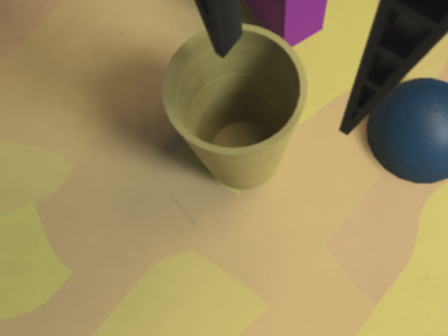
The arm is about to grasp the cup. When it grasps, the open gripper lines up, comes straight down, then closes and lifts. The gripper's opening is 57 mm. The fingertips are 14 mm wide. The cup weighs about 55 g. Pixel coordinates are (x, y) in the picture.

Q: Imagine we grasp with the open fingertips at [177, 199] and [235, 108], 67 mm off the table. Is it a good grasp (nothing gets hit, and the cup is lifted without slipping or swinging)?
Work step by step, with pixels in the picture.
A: Way in: clear.
The fingers overlap it by 19 mm from their tips.
Width at the pads: 5 mm
Once gripped, the pads press on it about 10° from head-on.
Weight: about 55 g
Center of mass: [240, 126], 32 mm horizontally from the middle of where it's gripped
The pads can hold that.
Answer: Yes.
